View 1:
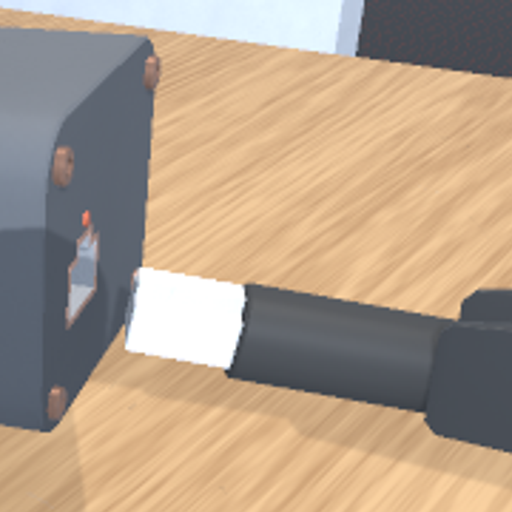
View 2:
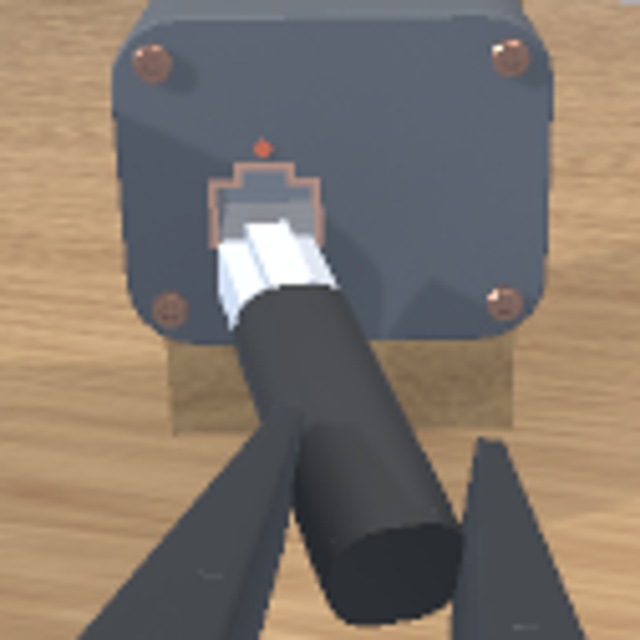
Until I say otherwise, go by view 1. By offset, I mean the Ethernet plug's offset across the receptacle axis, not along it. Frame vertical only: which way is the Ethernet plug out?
Toward the bottom

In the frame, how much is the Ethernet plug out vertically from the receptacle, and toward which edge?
3.4 mm, toward the bottom edge

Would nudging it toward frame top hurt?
No

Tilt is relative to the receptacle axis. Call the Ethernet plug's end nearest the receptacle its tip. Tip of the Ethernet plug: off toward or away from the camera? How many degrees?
Toward, 17°

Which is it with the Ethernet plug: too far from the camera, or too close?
Too far from the camera, 1.5 mm.

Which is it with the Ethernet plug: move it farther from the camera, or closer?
Move it closer to the camera, 1.5 mm.

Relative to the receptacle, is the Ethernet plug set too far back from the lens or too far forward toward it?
Too far back from the lens, 1.5 mm.

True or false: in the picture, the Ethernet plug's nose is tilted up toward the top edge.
True
